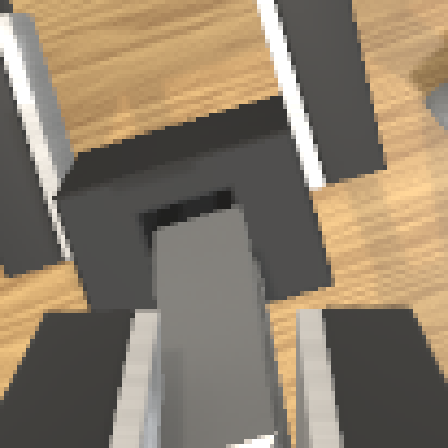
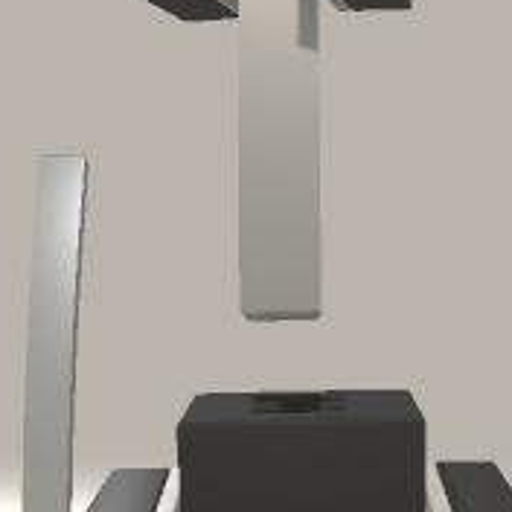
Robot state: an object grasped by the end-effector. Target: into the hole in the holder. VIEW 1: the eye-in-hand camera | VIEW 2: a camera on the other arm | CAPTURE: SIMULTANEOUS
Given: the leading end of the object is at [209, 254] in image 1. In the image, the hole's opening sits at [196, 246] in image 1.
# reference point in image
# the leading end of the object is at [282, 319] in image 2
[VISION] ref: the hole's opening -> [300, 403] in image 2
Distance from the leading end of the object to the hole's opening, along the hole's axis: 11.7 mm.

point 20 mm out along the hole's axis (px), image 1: [192, 285]
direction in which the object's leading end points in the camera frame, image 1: [-0.14, -0.47, 0.87]
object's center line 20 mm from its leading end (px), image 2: [280, 172]
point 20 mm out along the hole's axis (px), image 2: [298, 256]
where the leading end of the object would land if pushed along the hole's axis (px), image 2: [284, 405]
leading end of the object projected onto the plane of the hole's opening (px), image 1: [210, 233]
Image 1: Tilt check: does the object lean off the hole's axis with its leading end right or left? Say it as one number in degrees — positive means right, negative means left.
-3
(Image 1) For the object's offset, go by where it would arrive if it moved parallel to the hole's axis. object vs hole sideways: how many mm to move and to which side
1.9 mm, left
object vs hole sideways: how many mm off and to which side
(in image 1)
1.9 mm, right
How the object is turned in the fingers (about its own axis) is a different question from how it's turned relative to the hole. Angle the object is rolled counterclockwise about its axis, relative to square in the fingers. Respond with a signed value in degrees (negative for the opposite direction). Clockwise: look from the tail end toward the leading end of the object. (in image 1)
+15
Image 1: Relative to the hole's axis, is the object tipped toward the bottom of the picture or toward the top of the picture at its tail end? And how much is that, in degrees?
down, 8°
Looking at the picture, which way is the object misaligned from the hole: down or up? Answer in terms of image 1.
Up
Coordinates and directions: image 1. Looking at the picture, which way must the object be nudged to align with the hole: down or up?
Down
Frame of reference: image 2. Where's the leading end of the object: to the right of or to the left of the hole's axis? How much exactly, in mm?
left, 2.3 mm
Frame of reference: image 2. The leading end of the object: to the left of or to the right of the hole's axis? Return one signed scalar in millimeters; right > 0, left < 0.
-2.3
